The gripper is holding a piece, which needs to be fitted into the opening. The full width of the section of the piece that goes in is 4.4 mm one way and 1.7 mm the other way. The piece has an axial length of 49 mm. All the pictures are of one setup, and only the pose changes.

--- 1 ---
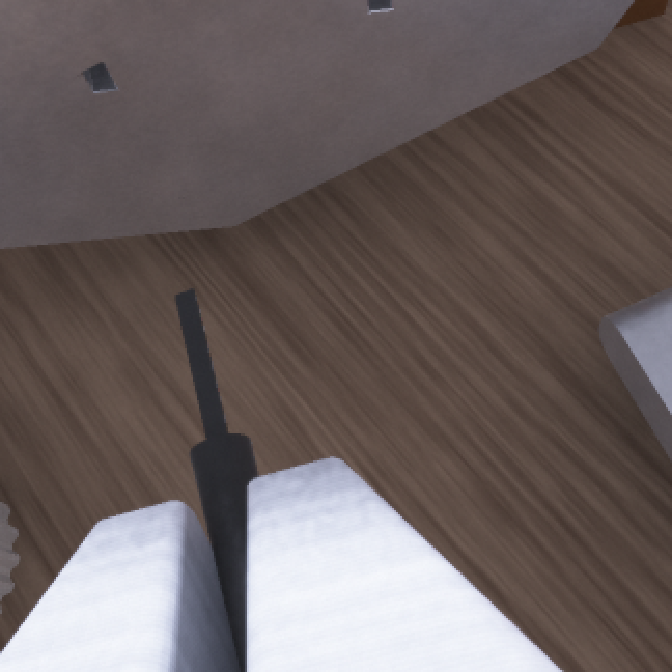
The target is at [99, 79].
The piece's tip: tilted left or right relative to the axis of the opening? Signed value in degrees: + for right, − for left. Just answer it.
-1
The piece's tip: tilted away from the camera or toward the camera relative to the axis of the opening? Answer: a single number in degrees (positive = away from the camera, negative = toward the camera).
3
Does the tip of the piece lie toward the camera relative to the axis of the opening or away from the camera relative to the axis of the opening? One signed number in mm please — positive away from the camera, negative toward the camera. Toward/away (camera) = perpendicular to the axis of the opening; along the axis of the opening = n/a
-1.7
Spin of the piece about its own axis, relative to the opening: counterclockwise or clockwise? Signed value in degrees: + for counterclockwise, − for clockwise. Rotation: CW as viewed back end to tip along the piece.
-7
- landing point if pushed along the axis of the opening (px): [139, 62]
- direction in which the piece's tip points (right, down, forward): [-0.21, -0.79, 0.57]

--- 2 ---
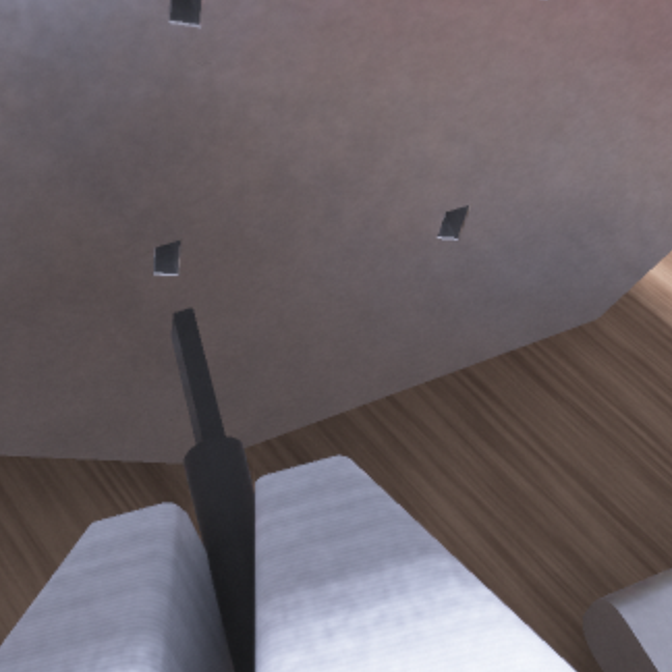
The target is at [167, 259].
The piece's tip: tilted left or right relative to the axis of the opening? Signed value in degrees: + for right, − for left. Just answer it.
0
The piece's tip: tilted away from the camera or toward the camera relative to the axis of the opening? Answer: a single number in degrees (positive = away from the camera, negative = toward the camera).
0
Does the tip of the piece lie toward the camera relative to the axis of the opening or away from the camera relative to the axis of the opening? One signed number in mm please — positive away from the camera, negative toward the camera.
0.0
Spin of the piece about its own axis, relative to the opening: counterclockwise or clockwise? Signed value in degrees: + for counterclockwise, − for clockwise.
0
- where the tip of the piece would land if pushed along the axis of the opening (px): [166, 259]
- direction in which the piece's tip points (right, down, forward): [-0.21, -0.68, 0.70]

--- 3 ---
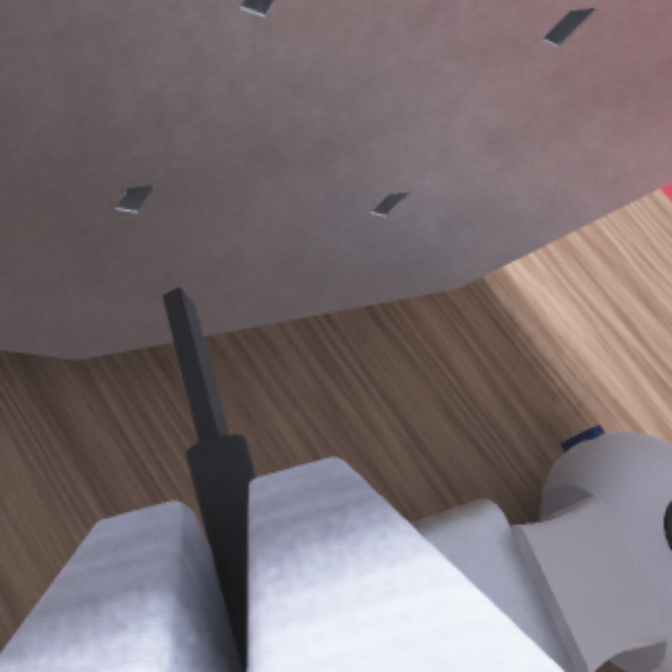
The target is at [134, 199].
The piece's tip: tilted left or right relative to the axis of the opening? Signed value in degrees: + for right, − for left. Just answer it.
-3
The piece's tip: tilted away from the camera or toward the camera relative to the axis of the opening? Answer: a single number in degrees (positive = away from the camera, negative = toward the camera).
1
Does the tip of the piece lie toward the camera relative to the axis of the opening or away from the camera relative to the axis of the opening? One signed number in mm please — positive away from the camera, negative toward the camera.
-4.5
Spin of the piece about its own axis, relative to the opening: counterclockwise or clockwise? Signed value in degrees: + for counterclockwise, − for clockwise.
38
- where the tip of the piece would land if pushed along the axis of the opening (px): [153, 171]
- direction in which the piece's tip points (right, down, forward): [-0.24, -0.81, 0.53]

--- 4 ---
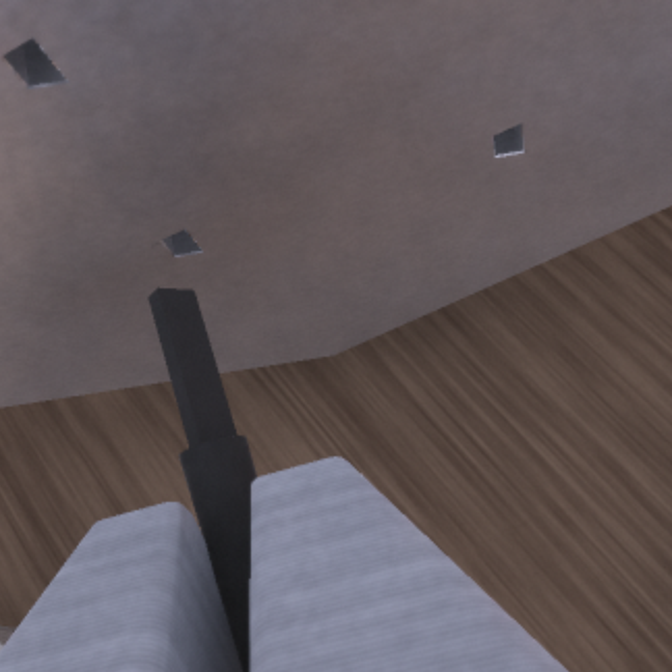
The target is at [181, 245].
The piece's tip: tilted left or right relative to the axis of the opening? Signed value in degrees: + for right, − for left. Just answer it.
-5
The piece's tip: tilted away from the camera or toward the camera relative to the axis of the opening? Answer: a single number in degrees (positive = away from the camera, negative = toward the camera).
-4
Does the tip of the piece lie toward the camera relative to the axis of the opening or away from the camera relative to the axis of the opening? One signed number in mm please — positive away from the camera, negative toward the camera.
-0.7
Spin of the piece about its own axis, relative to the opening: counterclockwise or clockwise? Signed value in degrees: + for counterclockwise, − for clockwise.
30
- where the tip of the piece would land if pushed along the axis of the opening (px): [160, 245]
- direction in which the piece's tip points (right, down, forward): [-0.28, -0.85, 0.46]

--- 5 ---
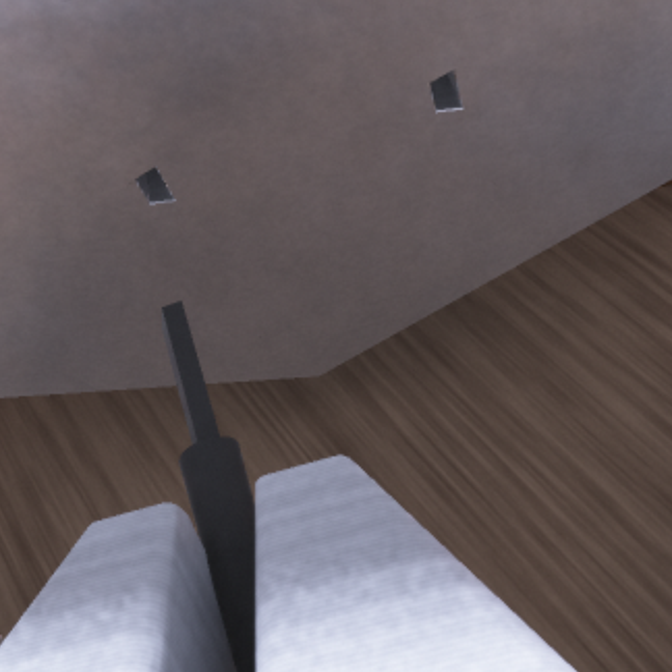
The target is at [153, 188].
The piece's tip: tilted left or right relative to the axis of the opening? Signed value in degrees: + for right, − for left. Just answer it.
-8
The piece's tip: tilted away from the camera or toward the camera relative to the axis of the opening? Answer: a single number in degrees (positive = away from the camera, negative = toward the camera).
-5
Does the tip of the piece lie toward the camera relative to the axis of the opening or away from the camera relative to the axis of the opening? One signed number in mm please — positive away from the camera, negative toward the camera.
1.1
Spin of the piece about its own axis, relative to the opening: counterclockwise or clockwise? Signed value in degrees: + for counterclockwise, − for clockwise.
-20
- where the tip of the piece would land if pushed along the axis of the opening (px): [157, 195]
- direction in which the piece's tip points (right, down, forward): [-0.25, -0.73, 0.64]

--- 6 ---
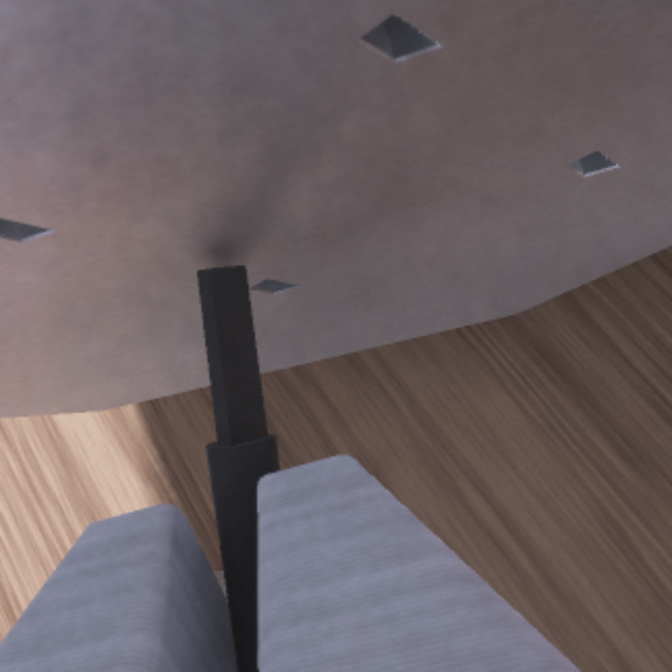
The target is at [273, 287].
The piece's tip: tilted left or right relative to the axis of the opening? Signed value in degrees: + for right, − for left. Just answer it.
4
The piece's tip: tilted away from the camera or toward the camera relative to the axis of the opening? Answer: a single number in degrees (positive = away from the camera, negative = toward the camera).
-15
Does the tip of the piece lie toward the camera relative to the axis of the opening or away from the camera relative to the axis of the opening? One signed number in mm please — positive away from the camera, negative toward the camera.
-10.5
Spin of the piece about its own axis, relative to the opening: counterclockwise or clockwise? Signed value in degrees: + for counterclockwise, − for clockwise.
6
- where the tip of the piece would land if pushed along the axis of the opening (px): [218, 260]
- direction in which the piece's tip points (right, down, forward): [-0.12, -0.98, 0.17]

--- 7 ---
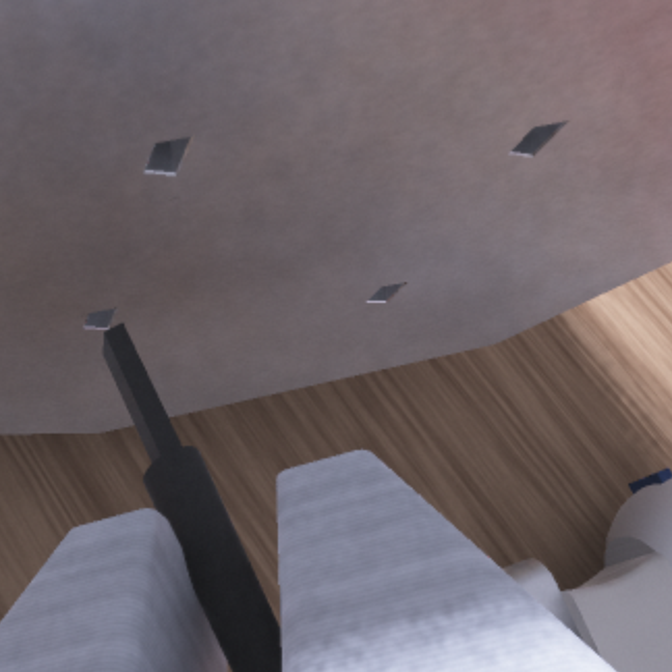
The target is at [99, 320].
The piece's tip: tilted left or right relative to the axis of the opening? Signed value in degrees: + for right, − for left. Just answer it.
-14
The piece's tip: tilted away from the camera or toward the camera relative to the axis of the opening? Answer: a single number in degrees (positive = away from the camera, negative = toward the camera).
14
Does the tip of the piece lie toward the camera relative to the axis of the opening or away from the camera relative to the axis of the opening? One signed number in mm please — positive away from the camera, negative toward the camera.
-3.1
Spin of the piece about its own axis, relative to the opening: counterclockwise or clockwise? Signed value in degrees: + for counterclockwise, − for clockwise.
3
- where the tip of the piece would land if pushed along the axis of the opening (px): [107, 306]
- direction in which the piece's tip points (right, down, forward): [-0.42, -0.65, 0.63]

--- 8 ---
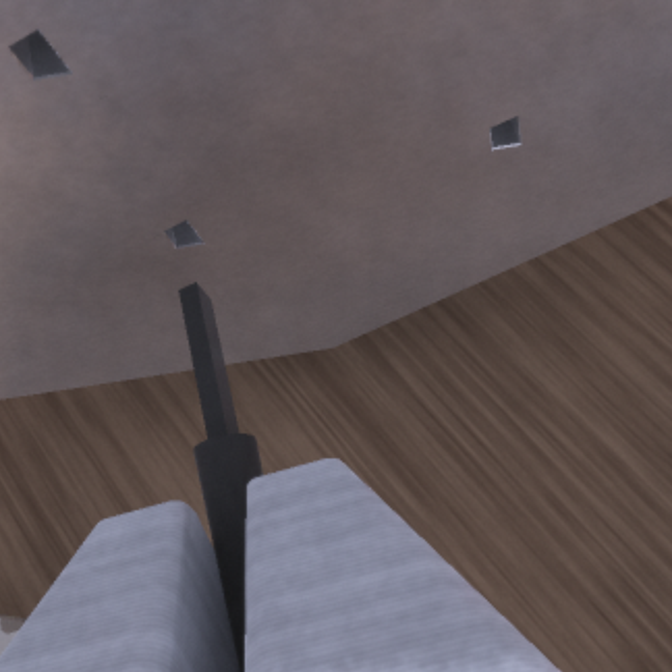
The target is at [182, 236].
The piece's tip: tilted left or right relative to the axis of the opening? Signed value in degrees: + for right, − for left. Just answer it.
0
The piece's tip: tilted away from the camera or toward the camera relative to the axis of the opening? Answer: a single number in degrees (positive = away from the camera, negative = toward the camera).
0
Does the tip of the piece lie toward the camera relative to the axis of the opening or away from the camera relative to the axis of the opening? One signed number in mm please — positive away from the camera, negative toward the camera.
0.0
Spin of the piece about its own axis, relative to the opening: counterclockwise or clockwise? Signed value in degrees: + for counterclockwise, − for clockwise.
0
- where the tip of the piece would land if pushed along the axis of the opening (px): [182, 236]
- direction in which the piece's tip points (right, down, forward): [-0.19, -0.83, 0.53]
